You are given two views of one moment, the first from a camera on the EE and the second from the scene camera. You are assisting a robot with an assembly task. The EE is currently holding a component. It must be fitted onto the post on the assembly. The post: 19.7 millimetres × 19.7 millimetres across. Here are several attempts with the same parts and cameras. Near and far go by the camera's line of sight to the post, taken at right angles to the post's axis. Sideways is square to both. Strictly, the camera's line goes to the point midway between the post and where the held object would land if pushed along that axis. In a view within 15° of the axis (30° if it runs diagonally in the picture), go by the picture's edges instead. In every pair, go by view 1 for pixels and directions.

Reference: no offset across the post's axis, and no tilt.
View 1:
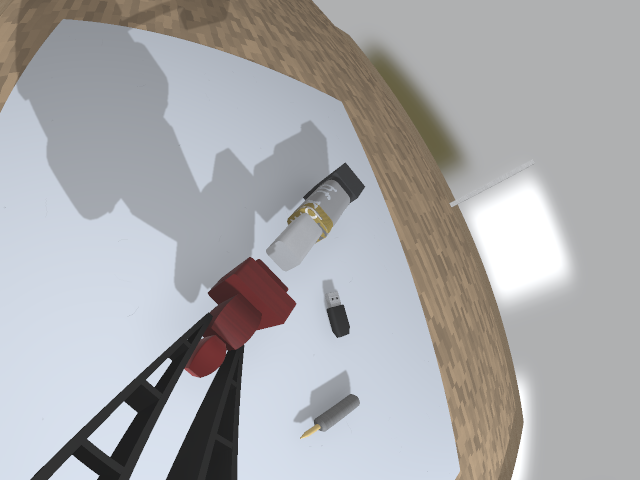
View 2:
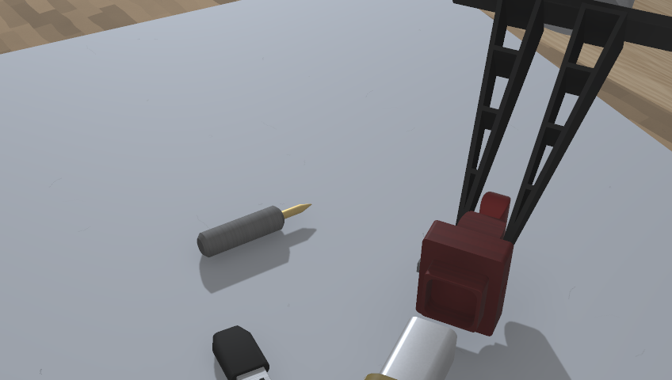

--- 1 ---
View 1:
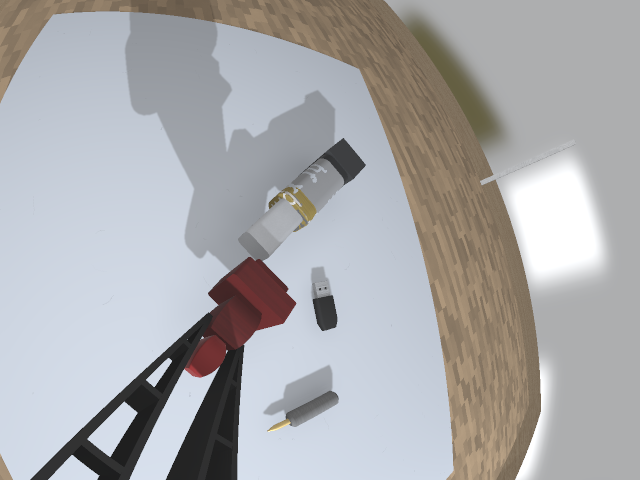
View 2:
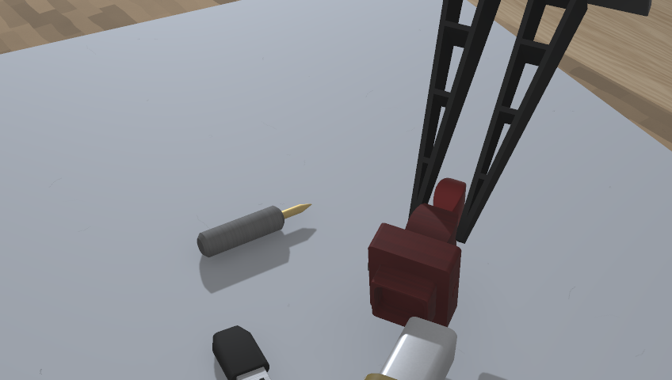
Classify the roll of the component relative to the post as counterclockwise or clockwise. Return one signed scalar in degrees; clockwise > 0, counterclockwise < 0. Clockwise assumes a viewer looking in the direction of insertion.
-1
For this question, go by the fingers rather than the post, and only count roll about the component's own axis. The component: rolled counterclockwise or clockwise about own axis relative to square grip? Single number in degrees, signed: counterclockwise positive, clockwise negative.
1
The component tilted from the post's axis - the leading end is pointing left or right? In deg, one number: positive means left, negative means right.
1
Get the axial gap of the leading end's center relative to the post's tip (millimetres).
9.4 mm

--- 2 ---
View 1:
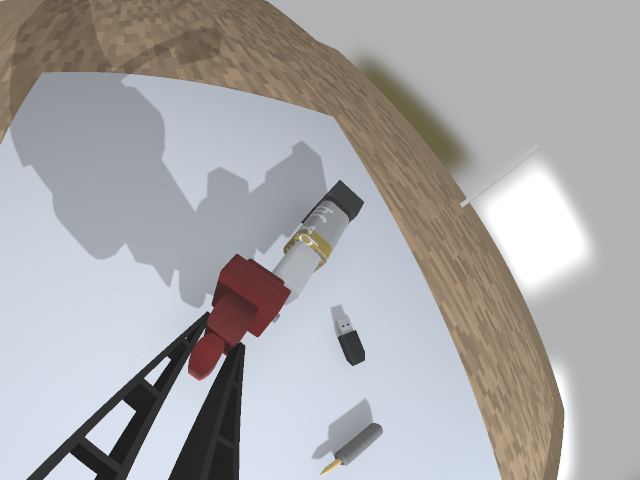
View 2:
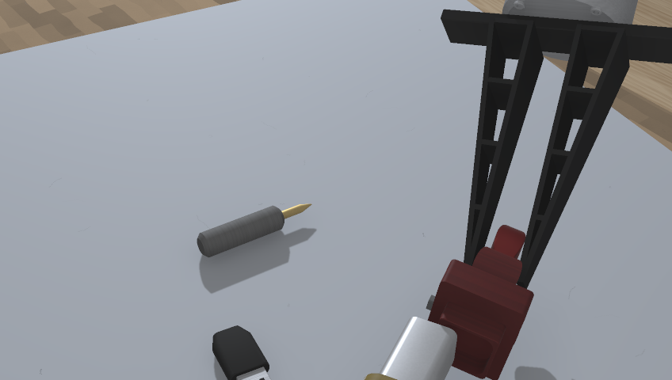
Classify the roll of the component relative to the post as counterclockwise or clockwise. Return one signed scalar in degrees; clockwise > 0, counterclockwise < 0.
-9
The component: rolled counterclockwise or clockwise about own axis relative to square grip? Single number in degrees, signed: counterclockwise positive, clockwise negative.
18
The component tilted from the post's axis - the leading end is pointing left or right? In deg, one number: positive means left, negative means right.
1
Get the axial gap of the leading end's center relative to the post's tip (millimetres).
1.6 mm

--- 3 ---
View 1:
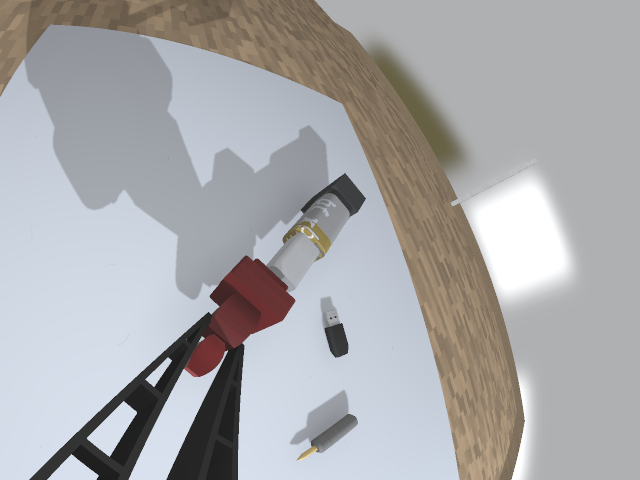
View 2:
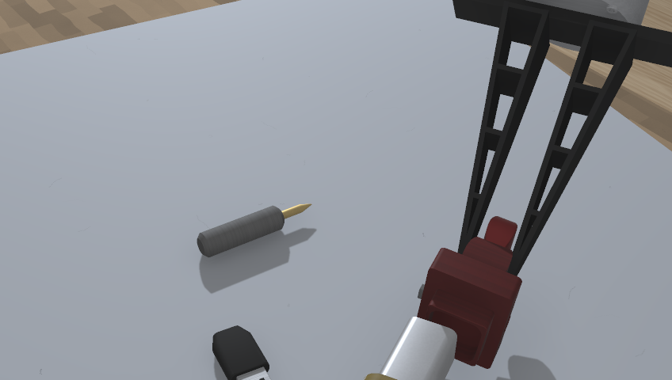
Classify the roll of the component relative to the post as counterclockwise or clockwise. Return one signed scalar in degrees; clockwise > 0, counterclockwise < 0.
-6
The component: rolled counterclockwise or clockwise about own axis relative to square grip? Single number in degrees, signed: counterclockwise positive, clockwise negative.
6
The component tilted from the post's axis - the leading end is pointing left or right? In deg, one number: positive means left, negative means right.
0
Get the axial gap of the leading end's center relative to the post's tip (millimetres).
5.6 mm
